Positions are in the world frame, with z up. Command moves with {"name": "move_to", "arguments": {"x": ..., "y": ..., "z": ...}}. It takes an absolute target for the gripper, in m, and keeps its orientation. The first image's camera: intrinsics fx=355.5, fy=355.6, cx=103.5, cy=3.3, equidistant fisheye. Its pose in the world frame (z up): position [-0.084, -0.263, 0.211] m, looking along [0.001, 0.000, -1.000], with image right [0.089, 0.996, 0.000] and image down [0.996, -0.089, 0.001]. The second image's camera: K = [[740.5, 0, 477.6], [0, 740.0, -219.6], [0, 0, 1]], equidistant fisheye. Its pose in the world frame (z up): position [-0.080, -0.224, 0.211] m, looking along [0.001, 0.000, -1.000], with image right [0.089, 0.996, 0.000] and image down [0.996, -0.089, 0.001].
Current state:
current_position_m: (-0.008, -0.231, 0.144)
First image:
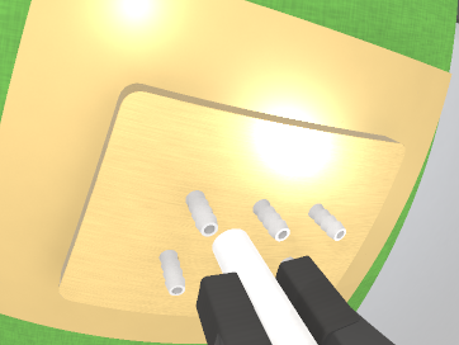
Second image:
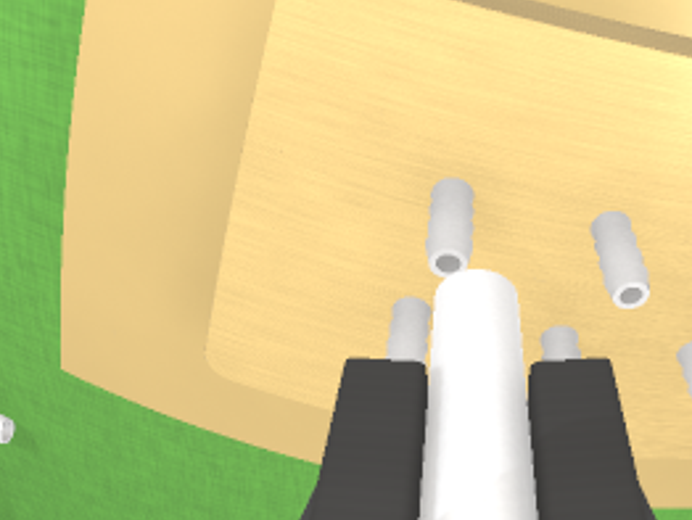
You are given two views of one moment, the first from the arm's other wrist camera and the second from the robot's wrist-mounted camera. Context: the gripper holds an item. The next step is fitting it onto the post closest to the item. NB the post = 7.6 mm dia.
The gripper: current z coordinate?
0.144

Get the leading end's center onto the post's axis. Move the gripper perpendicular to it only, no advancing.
{"name": "move_to", "arguments": {"x": -0.008, "y": -0.235, "z": 0.144}}

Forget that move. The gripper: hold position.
{"name": "move_to", "arguments": {"x": -0.008, "y": -0.231, "z": 0.144}}
